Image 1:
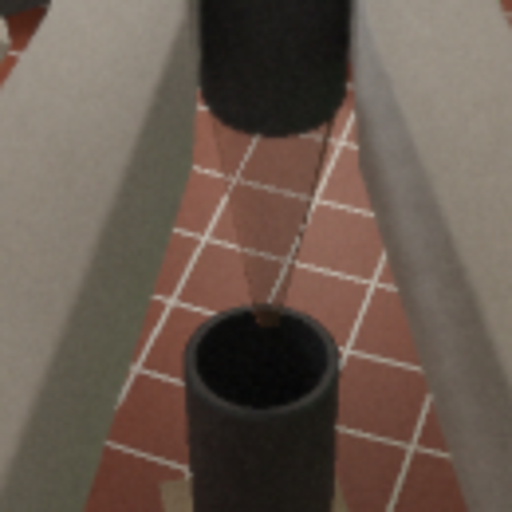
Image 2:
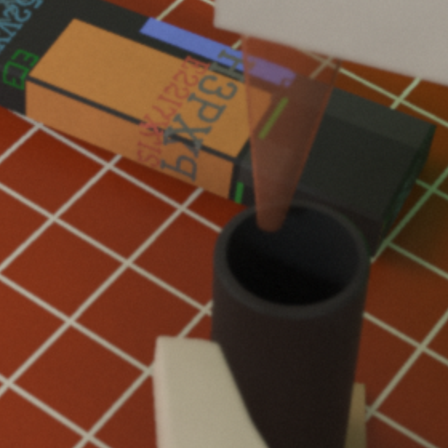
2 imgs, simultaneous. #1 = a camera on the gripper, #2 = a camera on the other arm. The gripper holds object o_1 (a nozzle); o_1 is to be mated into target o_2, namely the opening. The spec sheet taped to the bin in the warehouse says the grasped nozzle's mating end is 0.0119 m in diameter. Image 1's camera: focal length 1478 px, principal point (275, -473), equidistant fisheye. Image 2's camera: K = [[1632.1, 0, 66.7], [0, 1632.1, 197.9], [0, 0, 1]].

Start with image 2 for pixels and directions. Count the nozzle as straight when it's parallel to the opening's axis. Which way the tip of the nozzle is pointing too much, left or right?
It points too much to the left.
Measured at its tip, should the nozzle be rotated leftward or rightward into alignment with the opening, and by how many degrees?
Rightward, 2°
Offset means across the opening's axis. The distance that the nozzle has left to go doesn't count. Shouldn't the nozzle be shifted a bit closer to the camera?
Yes
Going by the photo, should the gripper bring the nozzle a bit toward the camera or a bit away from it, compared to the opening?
A bit toward the camera, 1 mm.
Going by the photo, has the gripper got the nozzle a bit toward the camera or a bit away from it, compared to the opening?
A bit away from the camera, 1 mm.
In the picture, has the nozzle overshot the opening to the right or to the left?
It has overshot to the left.
